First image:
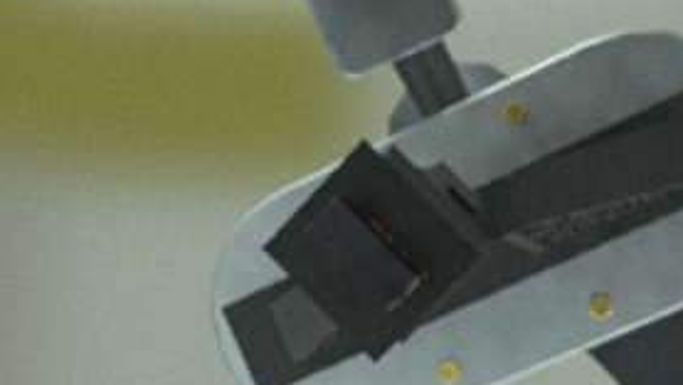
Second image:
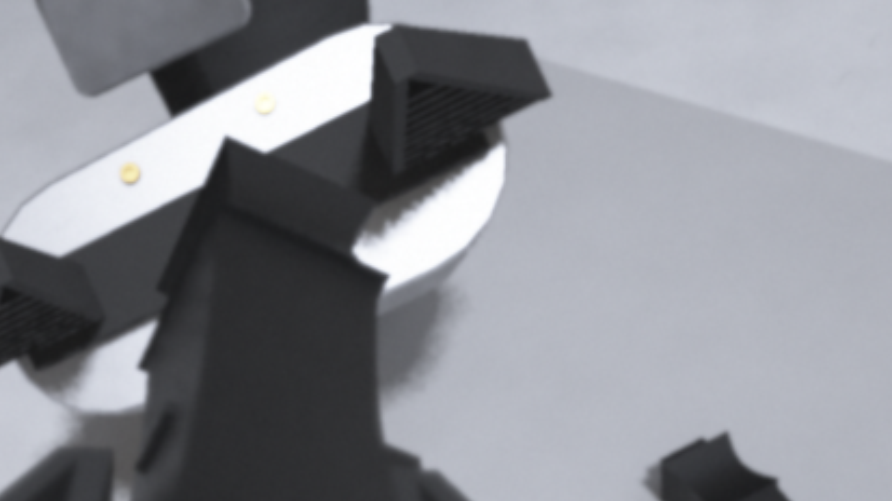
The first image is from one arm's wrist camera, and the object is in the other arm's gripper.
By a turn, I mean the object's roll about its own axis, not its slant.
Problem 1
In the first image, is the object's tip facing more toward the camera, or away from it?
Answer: toward

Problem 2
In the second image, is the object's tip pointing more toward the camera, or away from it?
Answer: away

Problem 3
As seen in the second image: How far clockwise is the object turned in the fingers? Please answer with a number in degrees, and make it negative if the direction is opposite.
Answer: +21
